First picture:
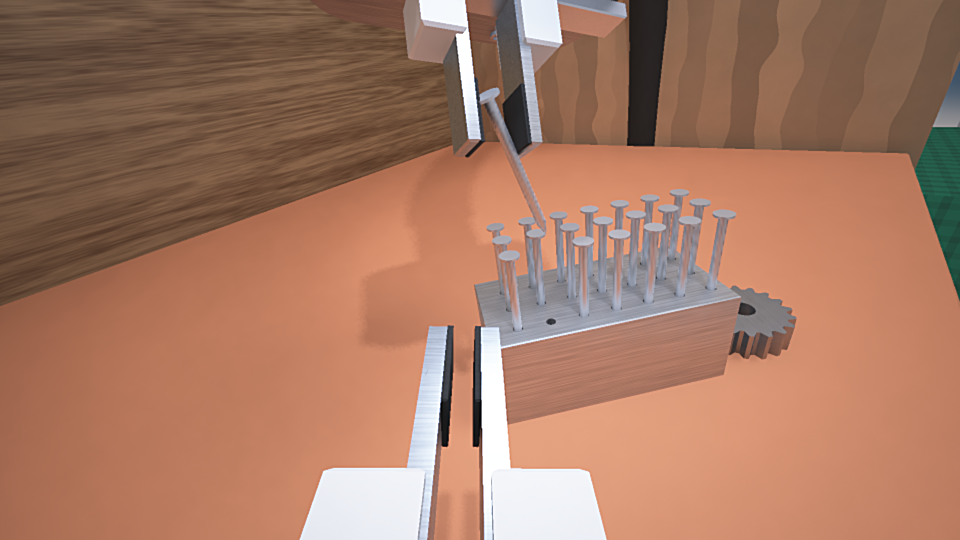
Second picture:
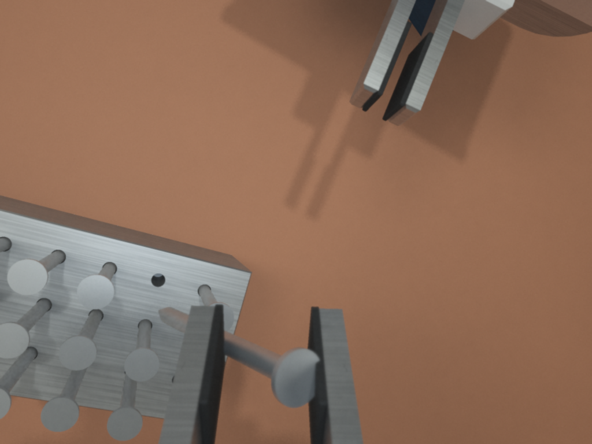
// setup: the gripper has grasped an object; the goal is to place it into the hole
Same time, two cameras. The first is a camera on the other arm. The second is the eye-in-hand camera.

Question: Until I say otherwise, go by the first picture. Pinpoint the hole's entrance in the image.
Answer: (551, 321)
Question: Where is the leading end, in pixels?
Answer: (545, 233)
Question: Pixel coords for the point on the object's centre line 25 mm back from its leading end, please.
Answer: (523, 180)
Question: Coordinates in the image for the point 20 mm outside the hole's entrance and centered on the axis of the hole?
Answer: (548, 284)
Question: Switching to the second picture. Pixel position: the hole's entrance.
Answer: (158, 280)
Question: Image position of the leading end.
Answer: (159, 310)
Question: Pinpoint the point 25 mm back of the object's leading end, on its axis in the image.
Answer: (204, 332)
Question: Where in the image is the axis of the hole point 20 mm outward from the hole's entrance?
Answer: (158, 292)
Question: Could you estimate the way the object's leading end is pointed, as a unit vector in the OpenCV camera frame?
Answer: [-0.58, -0.02, 0.81]
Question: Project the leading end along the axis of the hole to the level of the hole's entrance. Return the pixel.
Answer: (158, 279)
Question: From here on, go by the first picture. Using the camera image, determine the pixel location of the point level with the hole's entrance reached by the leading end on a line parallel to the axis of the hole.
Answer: (551, 322)
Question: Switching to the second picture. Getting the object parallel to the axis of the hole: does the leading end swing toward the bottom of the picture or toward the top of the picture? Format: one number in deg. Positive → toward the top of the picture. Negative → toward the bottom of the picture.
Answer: 1.5
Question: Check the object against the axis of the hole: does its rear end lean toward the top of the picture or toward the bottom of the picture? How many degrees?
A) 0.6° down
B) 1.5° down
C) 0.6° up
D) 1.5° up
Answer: D
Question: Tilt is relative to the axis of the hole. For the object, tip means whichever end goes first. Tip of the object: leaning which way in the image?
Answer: Left
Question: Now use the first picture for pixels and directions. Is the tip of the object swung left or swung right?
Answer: It's swung right.
